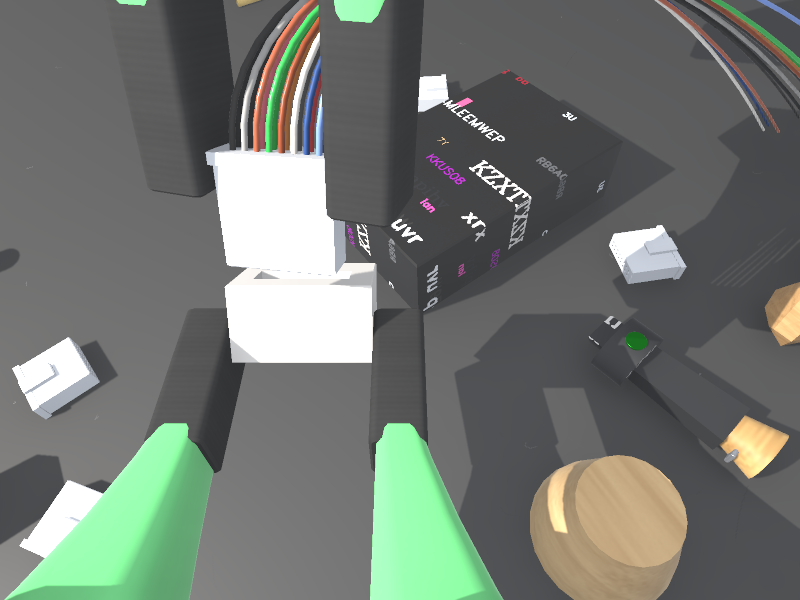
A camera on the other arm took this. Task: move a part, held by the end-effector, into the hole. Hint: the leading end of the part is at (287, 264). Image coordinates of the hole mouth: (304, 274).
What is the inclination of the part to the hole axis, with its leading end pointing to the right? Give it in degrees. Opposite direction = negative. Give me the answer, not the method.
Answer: 1

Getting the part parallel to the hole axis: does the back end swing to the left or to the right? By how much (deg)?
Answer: 1° right

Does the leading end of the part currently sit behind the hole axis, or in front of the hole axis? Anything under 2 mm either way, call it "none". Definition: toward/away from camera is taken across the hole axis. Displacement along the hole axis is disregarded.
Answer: in front

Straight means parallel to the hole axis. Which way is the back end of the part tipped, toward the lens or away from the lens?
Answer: Toward the lens

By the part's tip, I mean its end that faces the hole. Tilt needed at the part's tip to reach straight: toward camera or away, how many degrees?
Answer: Toward, 11°

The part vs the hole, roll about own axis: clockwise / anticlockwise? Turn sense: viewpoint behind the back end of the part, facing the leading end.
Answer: clockwise

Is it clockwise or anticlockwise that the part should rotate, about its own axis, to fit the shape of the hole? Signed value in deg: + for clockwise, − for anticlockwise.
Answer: -10

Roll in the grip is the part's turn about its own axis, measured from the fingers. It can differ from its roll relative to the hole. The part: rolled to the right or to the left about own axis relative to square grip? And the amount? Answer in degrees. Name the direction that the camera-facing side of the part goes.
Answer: 5° right

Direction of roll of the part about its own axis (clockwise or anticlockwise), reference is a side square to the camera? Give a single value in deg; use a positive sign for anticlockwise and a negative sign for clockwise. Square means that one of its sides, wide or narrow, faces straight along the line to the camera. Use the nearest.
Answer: -23
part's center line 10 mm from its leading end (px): (282, 208)
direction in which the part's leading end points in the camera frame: [-0.02, 0.88, 0.47]
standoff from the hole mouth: 0.0064 m
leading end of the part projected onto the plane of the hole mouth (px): (289, 299)
